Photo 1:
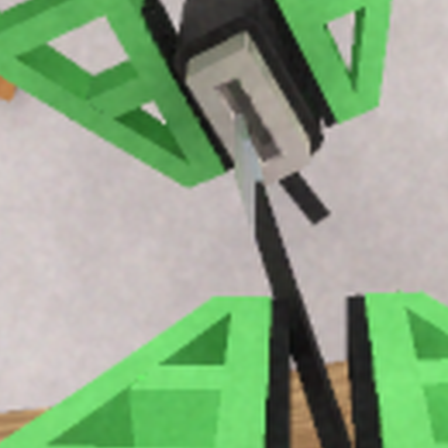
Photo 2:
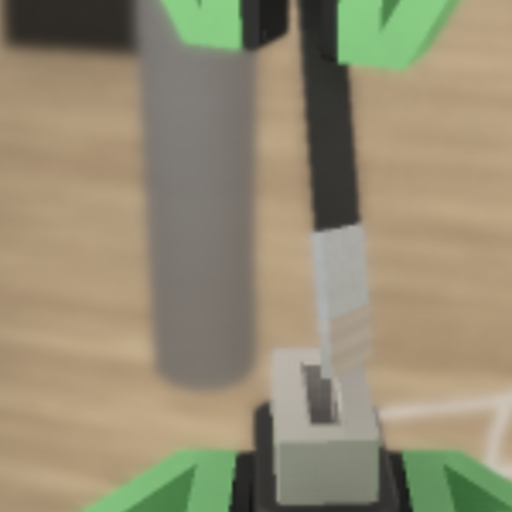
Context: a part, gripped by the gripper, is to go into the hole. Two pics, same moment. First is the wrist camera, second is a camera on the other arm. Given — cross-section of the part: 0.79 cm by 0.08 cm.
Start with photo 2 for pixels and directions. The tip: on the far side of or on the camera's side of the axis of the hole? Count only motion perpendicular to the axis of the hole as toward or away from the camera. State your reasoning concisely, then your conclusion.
Photo 2: tip at (348, 366), hole at (321, 390)
Photo 1: tip at (238, 146), hole at (250, 122)
Let g be the gap along the axis, d the offset away from photo 2's camera, and s the offset to the right in photo 2
s ≈ 1.9 mm
In photo 2 it looks 1.7 mm out along the axis: 0.88 g + 0.48 d - 0.01 s = 1.7
In photo 1 it looks 2.4 mm out along the axis: 0.4 g + 0.85 d + 0.35 s = 2.4
Solving: g = 1.1 mm, d = 1.5 mm
Final answer: far side
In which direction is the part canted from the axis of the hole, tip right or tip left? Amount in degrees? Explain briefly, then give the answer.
Tip at (348, 366)
20 mm back along its center line: (327, 86)
If it were straight, that would be at (353, 91)
The difference has a component of 25.3 px left
At about 14.72 px/mm, that's 25.3 / 14.72 = 1.7 mm
Its back end leans asin(1.7 / 20) = 5° that way, so its tip points right
Final answer: 5 degrees right
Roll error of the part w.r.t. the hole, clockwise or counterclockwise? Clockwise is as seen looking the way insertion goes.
clockwise
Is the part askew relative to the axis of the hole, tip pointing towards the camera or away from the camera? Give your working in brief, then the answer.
If it were straight, the part would be seen about 63° from end-on
It's seen about 79° from end-on
Its back end leans 79 - 63 = 16° away from the camera, so its tip points towards the camera
Final answer: towards
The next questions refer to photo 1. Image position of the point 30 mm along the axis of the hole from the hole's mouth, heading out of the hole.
(253, 286)
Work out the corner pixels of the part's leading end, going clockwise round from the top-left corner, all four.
(233, 114), (241, 113), (243, 177), (235, 178)
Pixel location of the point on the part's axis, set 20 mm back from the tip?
(285, 292)
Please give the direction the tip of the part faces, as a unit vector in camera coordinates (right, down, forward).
[-0.22, -0.50, 0.84]
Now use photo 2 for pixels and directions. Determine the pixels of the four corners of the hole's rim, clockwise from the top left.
(303, 361), (330, 361), (341, 422), (311, 423)
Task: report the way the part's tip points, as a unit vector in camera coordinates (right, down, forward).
[0.08, 1.00, 0.00]
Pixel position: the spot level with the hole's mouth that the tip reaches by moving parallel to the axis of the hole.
(348, 381)
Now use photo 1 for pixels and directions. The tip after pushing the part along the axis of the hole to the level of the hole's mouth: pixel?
(238, 142)
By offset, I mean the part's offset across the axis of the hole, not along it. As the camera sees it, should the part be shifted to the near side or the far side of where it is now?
the near side
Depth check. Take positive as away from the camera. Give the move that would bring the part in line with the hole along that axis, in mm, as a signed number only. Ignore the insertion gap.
-2.1
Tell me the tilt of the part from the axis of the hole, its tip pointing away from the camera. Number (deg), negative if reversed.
-13
